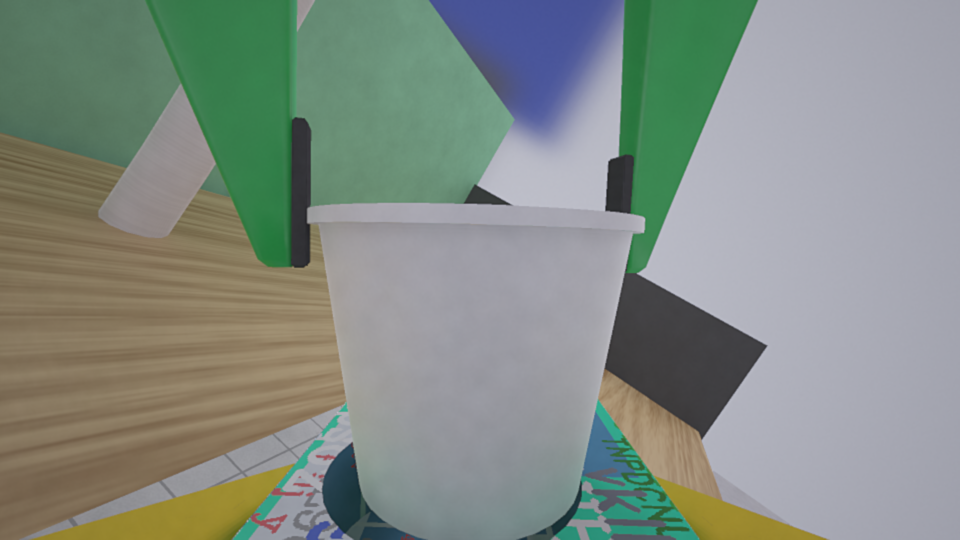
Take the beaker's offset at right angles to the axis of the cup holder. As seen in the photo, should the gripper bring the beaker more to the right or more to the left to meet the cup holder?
It should bring it more to the left.
